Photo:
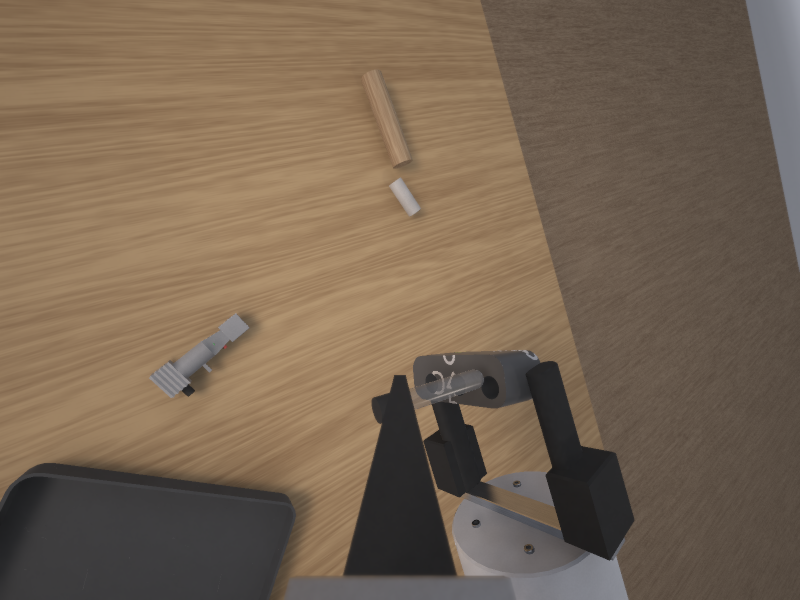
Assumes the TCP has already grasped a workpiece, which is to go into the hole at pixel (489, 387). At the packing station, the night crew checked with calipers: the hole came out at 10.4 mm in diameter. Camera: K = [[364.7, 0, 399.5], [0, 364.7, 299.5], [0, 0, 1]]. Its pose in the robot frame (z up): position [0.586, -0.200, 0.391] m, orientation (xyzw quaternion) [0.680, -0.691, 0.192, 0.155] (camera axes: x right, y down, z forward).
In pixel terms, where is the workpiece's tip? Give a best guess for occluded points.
[481, 376]
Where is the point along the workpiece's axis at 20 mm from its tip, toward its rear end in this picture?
[442, 389]
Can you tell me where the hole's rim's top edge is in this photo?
[487, 376]
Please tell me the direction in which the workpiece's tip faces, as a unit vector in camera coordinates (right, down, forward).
[0.89, -0.16, 0.43]
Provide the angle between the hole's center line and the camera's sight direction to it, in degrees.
42
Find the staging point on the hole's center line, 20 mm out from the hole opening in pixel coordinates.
[458, 394]
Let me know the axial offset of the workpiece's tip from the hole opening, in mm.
9.2
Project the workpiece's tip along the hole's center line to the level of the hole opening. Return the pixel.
[495, 374]
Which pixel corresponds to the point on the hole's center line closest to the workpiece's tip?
[475, 390]
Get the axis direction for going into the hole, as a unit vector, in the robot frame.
[0.00, -0.99, -0.13]
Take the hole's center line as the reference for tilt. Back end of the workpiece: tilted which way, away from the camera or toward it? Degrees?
Away from the camera, 12°
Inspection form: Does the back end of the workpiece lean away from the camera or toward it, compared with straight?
The back end leans 12° away from the camera.
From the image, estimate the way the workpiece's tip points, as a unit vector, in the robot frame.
[0.16, -0.99, 0.05]
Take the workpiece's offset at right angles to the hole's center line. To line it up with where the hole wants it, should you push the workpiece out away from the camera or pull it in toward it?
Push out
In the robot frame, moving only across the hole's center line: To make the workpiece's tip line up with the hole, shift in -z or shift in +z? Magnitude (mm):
3.5 mm -z
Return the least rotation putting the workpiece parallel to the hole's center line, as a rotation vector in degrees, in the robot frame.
[10, 1, -9]
